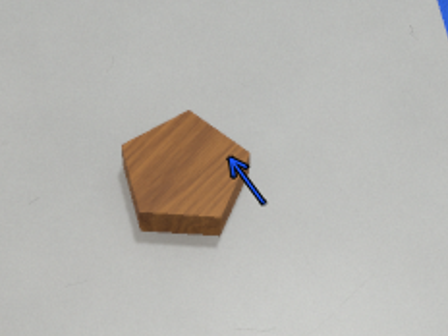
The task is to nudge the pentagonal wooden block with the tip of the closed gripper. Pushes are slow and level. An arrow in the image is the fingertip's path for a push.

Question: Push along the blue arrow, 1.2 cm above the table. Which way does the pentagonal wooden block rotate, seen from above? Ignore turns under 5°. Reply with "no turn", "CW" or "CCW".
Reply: CCW
